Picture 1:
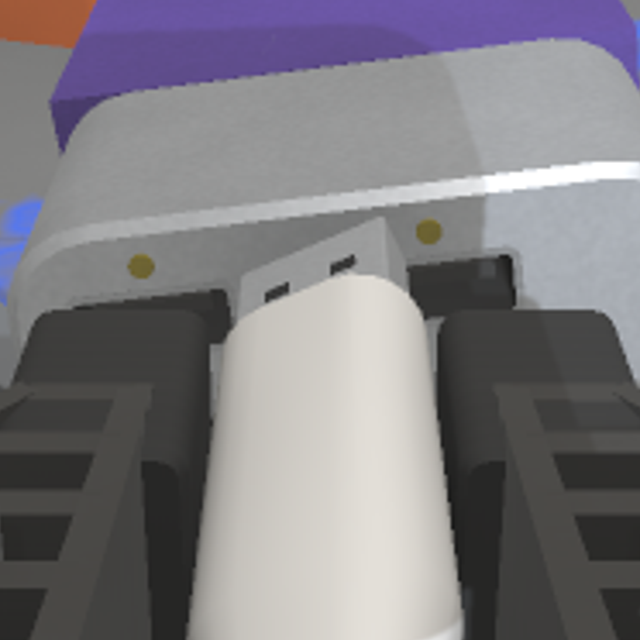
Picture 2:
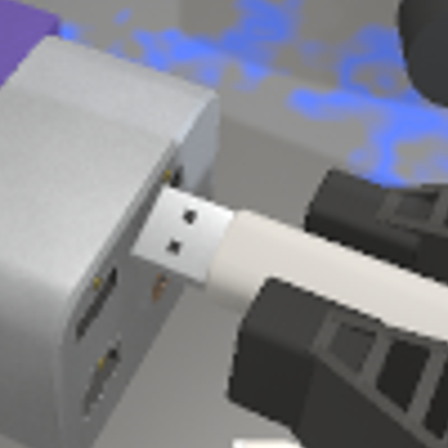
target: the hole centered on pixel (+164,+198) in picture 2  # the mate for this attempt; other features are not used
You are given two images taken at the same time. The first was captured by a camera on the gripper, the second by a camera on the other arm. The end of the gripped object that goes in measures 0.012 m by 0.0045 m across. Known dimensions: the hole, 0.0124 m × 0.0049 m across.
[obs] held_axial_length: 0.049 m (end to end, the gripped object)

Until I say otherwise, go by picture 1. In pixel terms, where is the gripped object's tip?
[323, 268]
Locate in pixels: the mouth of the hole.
[435, 290]
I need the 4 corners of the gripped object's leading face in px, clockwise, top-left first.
[240, 274], [382, 213], [407, 262], [265, 321]
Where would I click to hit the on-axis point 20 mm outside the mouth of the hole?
[456, 430]
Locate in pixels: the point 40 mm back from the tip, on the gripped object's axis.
[323, 610]
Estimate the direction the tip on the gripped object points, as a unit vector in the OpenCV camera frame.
[0.00, -0.43, 0.90]
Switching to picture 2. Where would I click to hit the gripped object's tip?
[149, 223]
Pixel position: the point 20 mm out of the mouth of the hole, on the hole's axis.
[284, 244]
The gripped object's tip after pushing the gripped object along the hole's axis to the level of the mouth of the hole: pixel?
[140, 220]
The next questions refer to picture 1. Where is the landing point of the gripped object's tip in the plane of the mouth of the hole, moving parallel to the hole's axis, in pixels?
[323, 260]
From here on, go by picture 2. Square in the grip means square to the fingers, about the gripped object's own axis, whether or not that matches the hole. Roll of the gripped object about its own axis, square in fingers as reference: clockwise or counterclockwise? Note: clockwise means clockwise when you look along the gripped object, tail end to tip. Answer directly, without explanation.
Counterclockwise
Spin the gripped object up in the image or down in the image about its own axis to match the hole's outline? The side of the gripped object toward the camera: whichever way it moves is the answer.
Up
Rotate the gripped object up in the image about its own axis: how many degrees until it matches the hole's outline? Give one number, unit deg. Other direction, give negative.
18
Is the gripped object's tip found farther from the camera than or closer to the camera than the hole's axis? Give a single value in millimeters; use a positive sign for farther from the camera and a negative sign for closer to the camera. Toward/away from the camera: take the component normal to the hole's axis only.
-8.0
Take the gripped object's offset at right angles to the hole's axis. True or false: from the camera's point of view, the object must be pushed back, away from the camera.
True
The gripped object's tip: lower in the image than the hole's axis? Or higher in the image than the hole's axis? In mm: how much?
Lower, 4.5 mm
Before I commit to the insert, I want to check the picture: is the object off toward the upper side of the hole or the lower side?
It's off toward the lower side in the picture.
